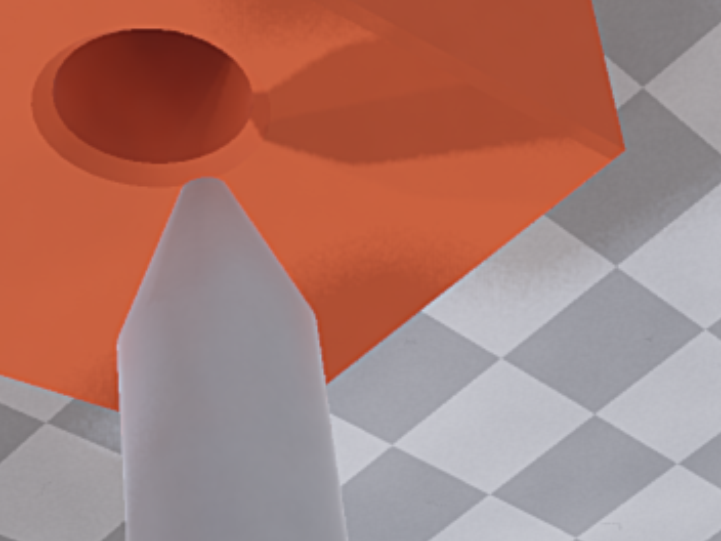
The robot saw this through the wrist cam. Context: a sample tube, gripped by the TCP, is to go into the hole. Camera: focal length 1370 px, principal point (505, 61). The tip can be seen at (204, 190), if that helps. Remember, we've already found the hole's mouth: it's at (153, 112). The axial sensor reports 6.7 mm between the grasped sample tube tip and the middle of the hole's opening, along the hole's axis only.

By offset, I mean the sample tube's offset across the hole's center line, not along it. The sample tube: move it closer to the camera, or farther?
Closer

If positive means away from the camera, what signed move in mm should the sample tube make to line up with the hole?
-2.5 mm

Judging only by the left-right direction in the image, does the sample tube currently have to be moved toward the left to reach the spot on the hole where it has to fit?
Yes

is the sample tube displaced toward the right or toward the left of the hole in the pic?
toward the right

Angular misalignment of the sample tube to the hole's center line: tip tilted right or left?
Left

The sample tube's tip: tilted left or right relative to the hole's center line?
Left

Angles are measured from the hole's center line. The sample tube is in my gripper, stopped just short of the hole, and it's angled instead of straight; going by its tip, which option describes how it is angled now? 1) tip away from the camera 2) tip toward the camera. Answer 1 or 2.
2

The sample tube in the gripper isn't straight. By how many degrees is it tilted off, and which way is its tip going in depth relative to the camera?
6.0°, tip toward the camera
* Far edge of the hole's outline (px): (149, 176)
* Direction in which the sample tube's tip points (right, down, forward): [-0.21, -0.78, 0.59]
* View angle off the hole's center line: 46.9°
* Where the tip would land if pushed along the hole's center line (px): (207, 133)
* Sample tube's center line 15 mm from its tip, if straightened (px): (195, 332)
